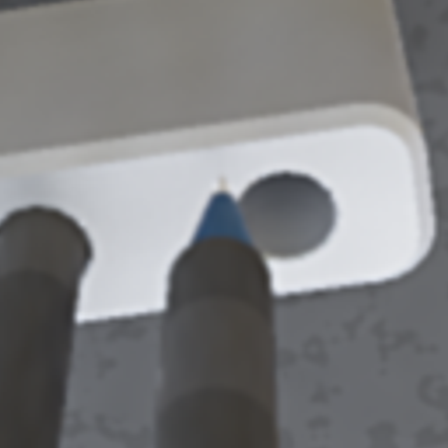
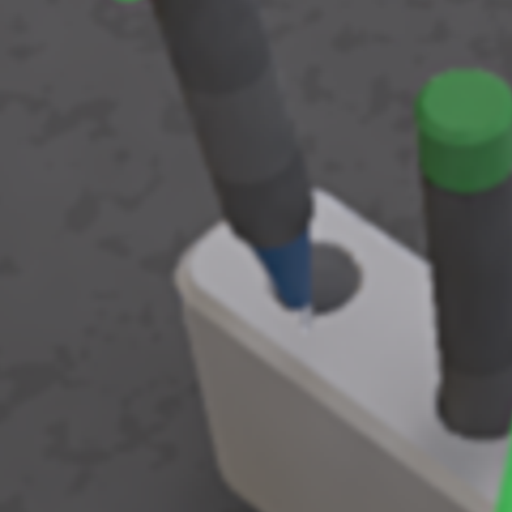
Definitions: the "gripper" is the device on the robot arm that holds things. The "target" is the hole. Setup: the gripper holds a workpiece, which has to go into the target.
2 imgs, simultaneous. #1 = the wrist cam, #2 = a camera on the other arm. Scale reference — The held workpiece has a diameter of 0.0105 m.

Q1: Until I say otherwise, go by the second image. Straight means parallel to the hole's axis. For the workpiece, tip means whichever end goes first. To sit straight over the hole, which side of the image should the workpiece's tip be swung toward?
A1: Left
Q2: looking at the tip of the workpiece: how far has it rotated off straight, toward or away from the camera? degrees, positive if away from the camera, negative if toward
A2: +3.3°
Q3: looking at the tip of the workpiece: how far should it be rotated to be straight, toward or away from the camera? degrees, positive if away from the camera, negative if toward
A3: -3.3°
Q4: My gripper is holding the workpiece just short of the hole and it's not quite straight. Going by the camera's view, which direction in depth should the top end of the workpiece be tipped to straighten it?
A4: Away from the camera
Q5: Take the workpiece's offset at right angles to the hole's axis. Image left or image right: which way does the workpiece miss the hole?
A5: Image left
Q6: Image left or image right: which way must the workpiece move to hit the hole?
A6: Image right
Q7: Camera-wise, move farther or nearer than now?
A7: Farther
